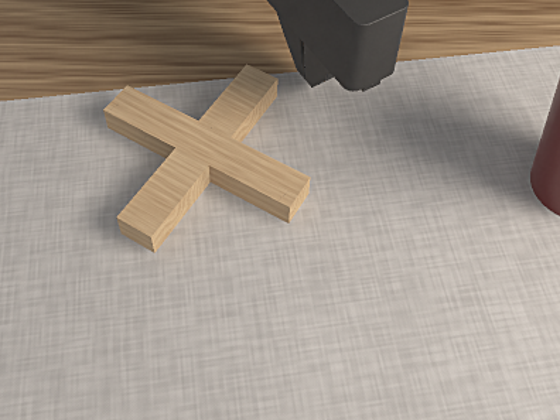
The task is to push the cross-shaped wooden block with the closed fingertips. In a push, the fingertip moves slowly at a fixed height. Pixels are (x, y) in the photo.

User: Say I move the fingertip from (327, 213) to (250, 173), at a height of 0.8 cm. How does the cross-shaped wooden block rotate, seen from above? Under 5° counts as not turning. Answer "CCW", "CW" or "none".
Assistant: none
